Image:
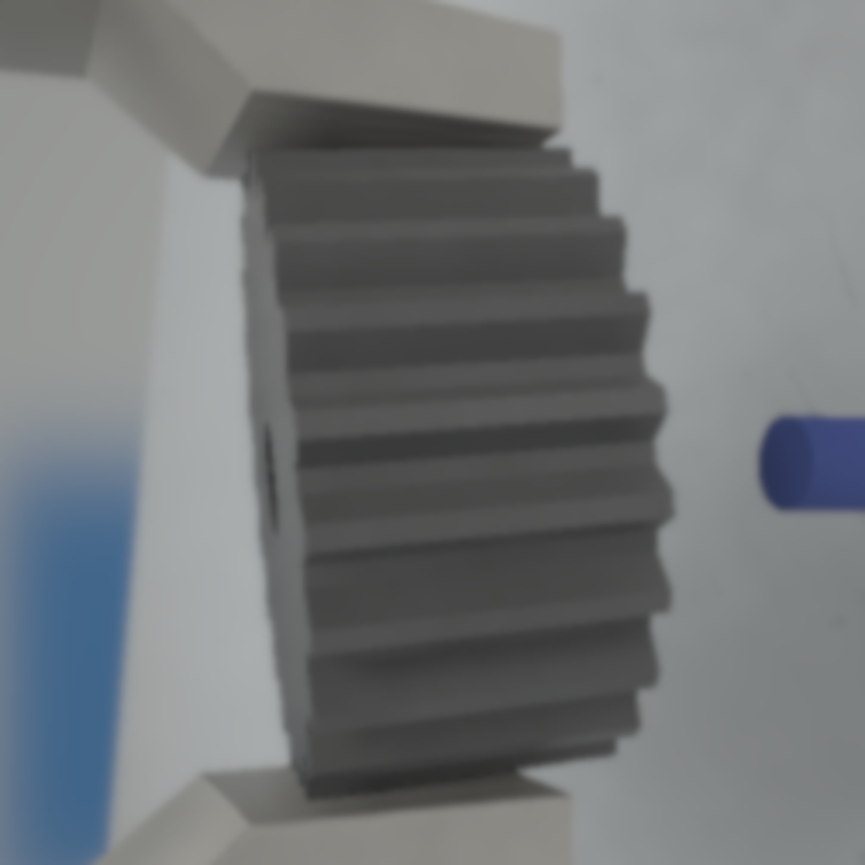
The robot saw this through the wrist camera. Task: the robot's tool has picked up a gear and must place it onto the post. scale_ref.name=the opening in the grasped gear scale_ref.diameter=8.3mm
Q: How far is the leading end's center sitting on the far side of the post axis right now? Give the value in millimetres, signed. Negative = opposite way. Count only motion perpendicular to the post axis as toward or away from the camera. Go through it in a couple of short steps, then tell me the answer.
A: Leading end at (560, 454), post at (784, 463)
Gap along the axis ≈ 18.7 mm
Pushed straight on, it lands at (767, 458)
Its miss has a component of 16.9 px further from the camera
Scale that way ≈ 6.99 px/mm
Offset = 16.9 / 6.99 = 2.4 mm
So: 2.4

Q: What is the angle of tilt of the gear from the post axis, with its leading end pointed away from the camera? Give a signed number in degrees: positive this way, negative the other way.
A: -7
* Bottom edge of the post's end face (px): (783, 512)
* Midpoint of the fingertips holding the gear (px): (509, 466)
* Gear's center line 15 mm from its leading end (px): (364, 470)
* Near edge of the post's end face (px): (813, 464)
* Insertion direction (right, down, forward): [0.92, 0.01, 0.40]
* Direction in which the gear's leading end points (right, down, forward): [0.96, -0.08, 0.28]
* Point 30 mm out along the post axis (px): (429, 456)
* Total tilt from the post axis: 9°
